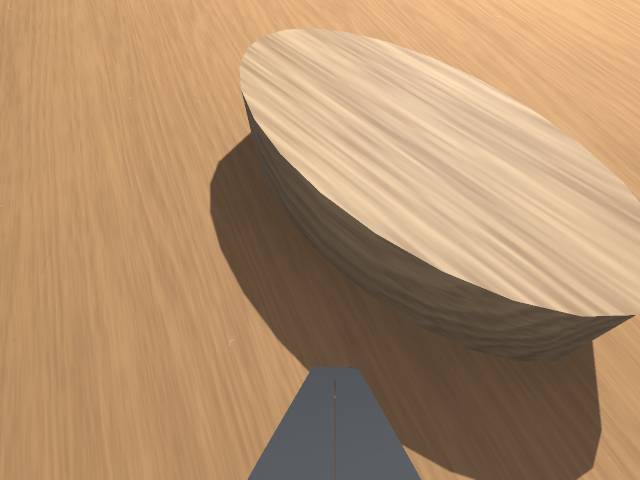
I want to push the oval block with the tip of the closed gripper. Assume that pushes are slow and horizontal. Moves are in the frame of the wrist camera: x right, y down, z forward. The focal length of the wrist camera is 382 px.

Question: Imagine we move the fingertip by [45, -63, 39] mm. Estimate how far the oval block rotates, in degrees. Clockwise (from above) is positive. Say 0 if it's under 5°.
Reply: -24

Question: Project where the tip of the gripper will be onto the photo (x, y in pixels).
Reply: [435, 197]

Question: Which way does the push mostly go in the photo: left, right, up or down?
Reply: up

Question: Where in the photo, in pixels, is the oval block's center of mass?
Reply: [401, 170]

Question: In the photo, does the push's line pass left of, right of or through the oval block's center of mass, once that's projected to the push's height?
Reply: Right of it

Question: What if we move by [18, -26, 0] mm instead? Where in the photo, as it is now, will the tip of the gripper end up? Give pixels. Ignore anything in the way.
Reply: [388, 295]

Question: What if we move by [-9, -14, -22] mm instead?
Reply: [304, 347]
